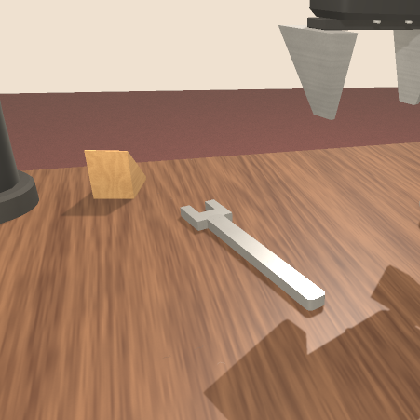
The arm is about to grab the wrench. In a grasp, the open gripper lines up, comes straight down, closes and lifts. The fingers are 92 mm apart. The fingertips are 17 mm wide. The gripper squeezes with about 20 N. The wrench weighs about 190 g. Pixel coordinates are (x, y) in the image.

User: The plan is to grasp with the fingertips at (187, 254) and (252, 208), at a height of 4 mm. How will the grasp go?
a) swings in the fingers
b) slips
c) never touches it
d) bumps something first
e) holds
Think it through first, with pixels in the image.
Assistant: Way in: clear.
The fingers overlap it by 4 mm from their tips.
Width at the pads: 34 mm
Once gripped, the pads press on it head-on.
Weight: about 190 g
Center of mass: (243, 243), 32 mm horizontally from the middle of where it's gripped
The pads can hold that.
Answer: e
